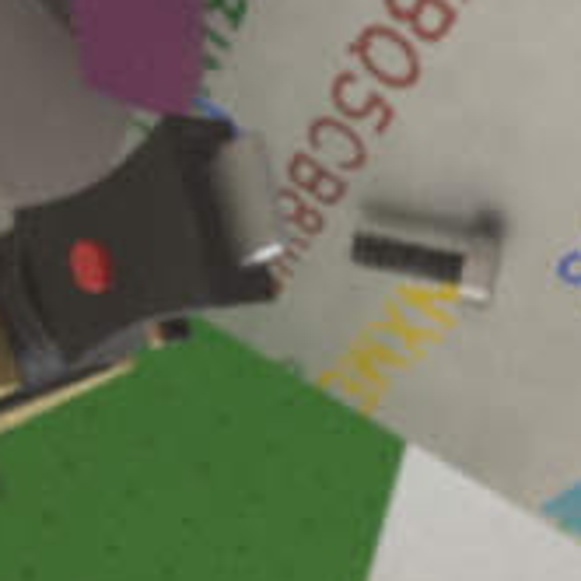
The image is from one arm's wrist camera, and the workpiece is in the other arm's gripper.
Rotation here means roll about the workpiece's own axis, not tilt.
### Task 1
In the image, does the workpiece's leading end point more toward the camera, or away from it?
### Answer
toward
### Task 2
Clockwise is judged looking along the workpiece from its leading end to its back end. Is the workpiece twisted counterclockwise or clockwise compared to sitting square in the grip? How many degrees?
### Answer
0°
